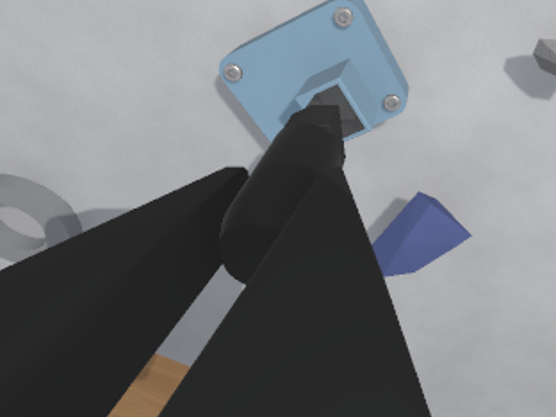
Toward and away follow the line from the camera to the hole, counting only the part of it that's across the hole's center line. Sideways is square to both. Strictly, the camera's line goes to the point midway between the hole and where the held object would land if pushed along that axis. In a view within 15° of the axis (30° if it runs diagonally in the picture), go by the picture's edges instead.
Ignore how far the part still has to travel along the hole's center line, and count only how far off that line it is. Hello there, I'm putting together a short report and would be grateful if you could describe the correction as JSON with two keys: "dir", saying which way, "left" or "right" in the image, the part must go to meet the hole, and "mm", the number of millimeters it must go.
{"dir": "right", "mm": 2}
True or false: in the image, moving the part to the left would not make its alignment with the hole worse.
False
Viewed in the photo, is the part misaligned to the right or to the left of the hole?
Left
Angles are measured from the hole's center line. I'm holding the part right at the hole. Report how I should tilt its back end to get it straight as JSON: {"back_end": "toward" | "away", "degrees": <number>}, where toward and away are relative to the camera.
{"back_end": "away", "degrees": 3}
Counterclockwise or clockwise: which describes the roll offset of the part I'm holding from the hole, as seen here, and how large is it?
Clockwise, 25°.
